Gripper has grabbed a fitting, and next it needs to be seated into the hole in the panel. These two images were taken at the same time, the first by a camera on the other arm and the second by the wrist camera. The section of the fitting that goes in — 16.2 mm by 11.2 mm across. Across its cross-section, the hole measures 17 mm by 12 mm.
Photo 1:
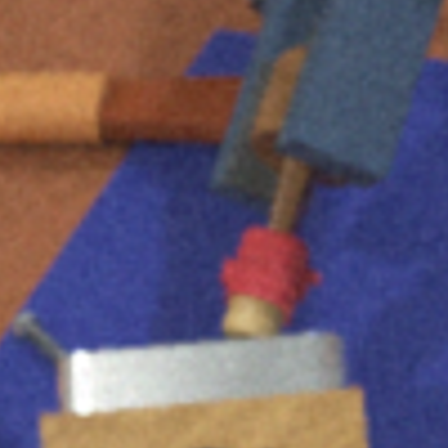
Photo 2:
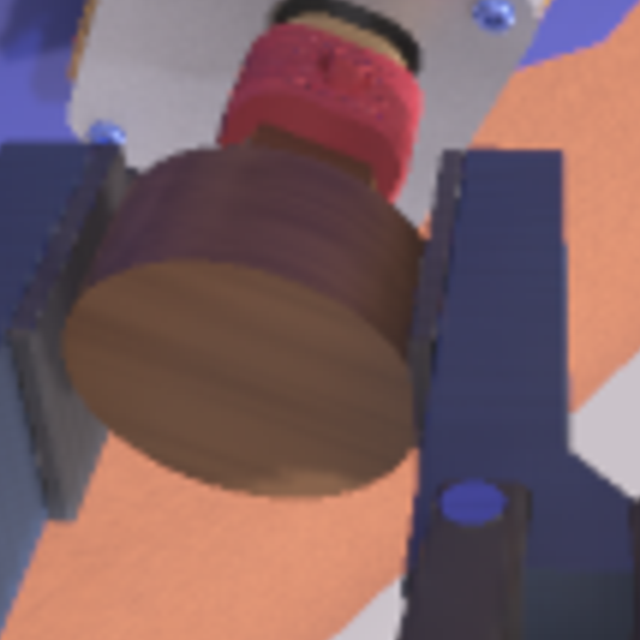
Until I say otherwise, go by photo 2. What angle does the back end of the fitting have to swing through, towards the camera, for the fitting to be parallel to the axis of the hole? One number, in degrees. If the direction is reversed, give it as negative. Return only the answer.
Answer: -21
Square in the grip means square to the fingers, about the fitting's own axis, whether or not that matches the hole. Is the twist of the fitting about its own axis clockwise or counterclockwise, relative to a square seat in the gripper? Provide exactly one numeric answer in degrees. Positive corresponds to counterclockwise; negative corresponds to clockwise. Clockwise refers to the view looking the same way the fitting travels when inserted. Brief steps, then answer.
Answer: Across its tip, its midline runs from (277, 39) to (400, 89)
Square in the fingers, that would run from (274, 63) to (404, 65)
So it's rolled about 24° clockwise
So: -24
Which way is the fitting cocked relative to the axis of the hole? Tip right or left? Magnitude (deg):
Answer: 0°
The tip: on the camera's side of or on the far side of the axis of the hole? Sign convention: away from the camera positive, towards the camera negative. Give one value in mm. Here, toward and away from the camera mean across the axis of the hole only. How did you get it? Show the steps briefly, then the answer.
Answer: Photo 2: tip at (339, 64), hole at (344, 42)
Photo 1: tip at (248, 341), hole at (249, 357)
Let g be the gap along the axis, d the offset away from photo 2's camera, and s the offset to the right in photo 2
s ≈ 0.2 mm
In photo 2 it looks 2.6 mm out along the axis: 0.76 g + 0.66 d = 2.6
In photo 1 it looks 0.0 mm across the axis (right is positive): -1.0 d + 0.05 s = 0.0
Solving: g = 3.4 mm, d = 0.0 mm
So: 0.0
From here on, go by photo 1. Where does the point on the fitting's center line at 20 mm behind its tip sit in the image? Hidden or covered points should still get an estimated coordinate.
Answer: (275, 253)
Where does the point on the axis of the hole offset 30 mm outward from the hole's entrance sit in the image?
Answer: (239, 220)
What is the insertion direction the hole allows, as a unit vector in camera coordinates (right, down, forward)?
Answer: [0.09, 0.98, -0.19]
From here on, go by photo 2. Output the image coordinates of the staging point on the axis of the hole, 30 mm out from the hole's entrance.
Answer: (284, 244)
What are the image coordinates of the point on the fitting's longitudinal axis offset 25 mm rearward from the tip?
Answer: (307, 173)
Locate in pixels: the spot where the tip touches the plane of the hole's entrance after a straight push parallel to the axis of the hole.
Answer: (345, 43)
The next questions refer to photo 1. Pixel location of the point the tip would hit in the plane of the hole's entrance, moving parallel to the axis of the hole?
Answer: (249, 357)
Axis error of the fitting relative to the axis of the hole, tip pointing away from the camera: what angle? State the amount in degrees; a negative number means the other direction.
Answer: -1
